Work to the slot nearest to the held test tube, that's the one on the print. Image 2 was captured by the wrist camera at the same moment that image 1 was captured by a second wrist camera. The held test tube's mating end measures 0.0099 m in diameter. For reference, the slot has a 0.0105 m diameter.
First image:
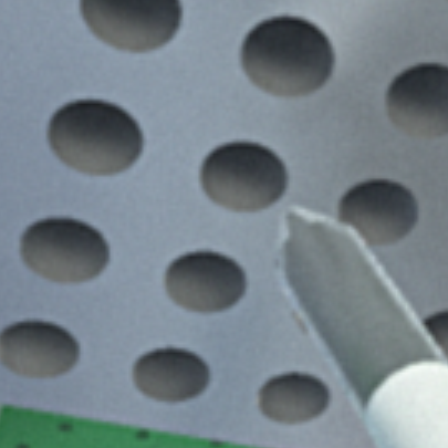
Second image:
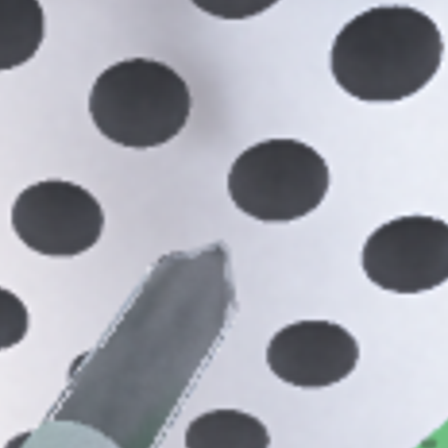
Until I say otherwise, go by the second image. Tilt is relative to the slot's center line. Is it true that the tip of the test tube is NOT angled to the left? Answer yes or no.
yes
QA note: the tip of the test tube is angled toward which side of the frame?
Right
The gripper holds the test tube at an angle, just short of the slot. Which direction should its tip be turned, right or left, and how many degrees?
Left, 18 degrees
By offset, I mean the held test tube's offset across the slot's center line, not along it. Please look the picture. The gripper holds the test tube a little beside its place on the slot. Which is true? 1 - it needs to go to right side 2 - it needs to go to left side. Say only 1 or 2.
1
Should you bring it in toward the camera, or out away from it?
In toward the camera
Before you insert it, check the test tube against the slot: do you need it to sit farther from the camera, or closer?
Closer
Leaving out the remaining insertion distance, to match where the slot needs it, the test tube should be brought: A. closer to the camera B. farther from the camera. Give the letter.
A
